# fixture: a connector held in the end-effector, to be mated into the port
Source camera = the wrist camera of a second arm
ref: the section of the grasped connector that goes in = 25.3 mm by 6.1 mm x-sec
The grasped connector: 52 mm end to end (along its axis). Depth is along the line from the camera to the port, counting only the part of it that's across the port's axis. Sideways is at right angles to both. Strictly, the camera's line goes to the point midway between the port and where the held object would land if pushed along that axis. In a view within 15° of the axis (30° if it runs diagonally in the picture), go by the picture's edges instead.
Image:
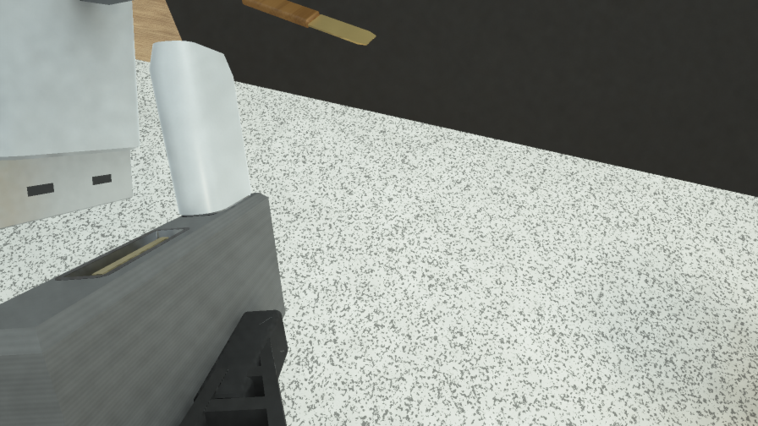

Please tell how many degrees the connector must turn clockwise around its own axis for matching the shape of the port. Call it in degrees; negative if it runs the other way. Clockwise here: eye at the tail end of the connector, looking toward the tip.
-8

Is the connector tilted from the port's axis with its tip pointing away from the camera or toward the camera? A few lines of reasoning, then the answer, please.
If it were straight, the connector would be seen about 82° from end-on
It's seen about 76° from end-on
Its tail end leans 82 - 76 = 6° toward the camera, so its tip points away from the camera
=> Away

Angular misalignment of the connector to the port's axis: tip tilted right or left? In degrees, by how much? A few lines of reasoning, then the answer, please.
Tip at (61, 209)
30 mm back along its center line: (40, 21)
If it were straight, that would be at (7, 21)
The difference has a component of 34.5 px right
At about 8.6 px/mm, that's 34.5 / 8.6 = 4.0 mm
Its tail end leans asin(4.0 / 30) = 8° that way, so its tip points left
=> Left, 8 degrees
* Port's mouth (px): (134, 249)
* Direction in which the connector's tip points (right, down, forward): [-0.10, 0.97, 0.24]
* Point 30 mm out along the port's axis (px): (94, 85)
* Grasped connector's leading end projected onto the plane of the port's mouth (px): (76, 261)
